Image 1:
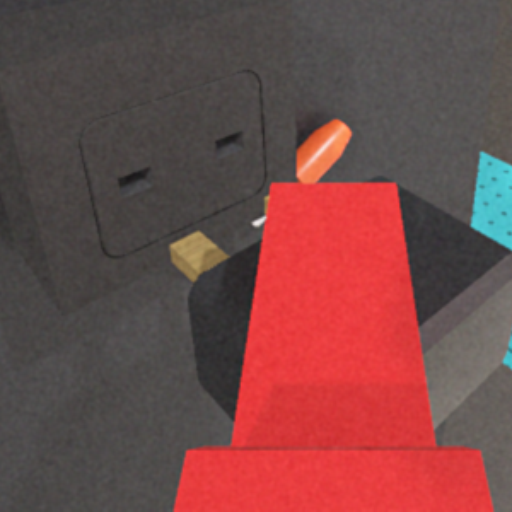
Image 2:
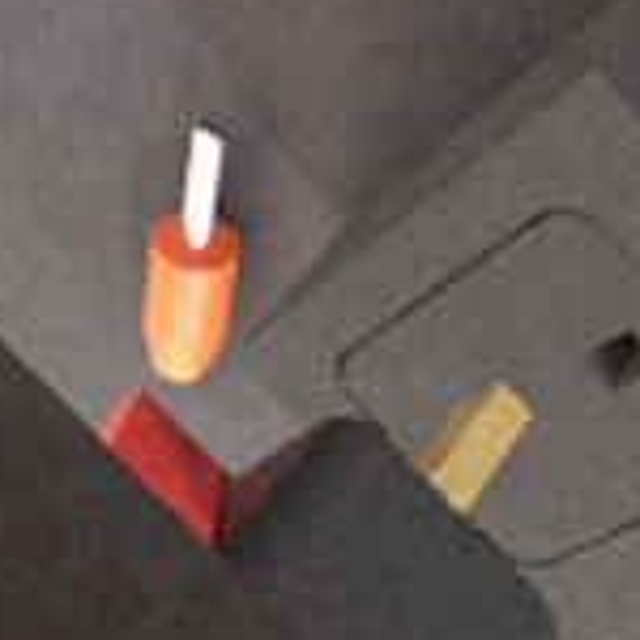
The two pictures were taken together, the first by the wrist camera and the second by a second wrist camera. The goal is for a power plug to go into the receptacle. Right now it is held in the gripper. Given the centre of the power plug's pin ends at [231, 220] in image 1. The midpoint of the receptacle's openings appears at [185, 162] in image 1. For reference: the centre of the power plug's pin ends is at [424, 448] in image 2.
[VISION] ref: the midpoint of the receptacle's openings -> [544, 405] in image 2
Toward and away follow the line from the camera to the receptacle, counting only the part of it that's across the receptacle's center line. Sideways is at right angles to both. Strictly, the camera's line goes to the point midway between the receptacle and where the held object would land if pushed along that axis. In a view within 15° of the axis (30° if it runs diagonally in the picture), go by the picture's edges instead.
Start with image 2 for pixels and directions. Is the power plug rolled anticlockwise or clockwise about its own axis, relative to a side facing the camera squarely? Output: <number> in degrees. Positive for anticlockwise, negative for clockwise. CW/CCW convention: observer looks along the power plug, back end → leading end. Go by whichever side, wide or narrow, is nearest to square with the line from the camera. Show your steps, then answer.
Across its leading end, its midline runs from [410, 433] to [439, 463]
Square to the camera, that would run from [407, 435] to [442, 461]
So it's rolled about 16° clockwise
So: -16

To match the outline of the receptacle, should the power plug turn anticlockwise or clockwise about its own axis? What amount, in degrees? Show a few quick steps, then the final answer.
Across its leading end, its midline runs from [410, 433] to [439, 463]
Matched to the receptacle, that would run from [410, 433] to [439, 463]
So it's rolled about 0°
So: 0°

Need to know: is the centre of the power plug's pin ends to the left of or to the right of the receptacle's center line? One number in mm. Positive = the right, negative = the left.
-7.3

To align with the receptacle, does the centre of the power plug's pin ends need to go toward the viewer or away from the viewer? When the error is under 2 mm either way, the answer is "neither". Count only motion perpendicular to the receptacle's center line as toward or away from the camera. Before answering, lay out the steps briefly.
Image 2: leading end at [424, 448], receptacle at [544, 405]
Image 1: leading end at [231, 220], receptacle at [185, 162]
Let g be the gap along the axis, d the offset away from image 2's camera, and s the offset to the right in image 2
s ≈ -7.3 mm
In image 2 it looks 9.3 mm out along the axis: 0.71 g + 0.7 d + 0.02 s = 9.3
In image 1 it looks 3.2 mm across the axis (down is positive): -0.96 d - 0.29 s = 3.2
Solving: g = 14.4 mm, d = -1.1 mm
So: neither

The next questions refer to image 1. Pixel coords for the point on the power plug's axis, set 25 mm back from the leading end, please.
[315, 286]

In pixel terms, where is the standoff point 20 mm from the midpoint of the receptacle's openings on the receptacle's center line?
[239, 205]

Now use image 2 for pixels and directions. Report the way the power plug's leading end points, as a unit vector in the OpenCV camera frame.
[0.51, -0.61, 0.61]

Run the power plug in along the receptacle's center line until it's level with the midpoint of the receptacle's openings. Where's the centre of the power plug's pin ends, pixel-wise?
[486, 358]

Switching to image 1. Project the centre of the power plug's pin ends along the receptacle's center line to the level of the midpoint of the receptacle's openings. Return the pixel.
[194, 189]

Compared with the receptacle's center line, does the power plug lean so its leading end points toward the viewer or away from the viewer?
Toward

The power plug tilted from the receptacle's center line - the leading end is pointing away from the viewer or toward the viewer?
Toward
